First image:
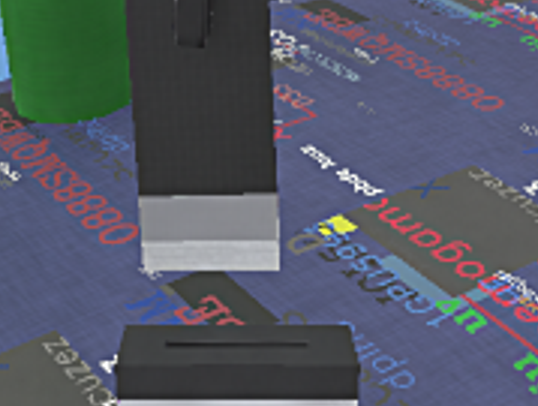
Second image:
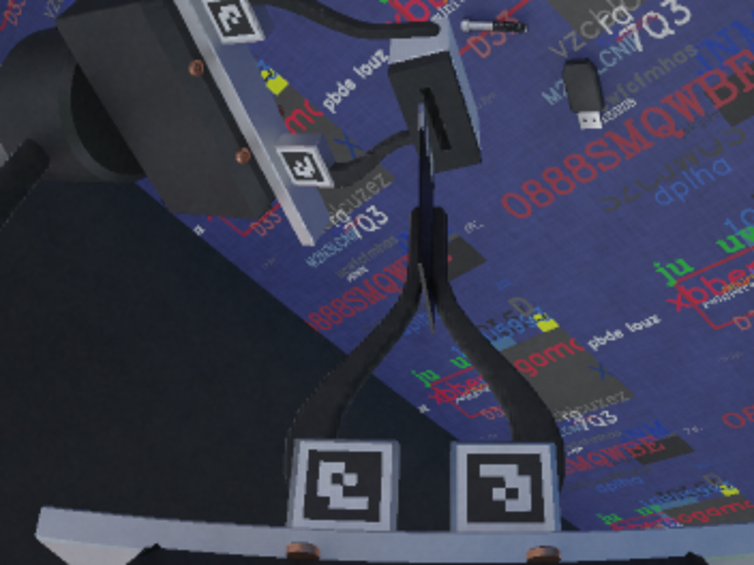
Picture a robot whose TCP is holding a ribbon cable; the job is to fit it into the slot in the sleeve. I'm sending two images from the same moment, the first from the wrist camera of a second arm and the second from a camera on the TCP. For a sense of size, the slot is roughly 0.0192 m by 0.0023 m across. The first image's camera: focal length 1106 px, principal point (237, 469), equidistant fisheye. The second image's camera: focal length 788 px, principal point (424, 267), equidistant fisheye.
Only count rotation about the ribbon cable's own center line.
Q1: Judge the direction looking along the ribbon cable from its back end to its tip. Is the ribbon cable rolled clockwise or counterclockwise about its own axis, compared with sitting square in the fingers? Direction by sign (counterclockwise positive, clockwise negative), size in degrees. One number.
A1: 8
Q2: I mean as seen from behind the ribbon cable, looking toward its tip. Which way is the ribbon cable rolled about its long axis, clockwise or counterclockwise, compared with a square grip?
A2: Counterclockwise
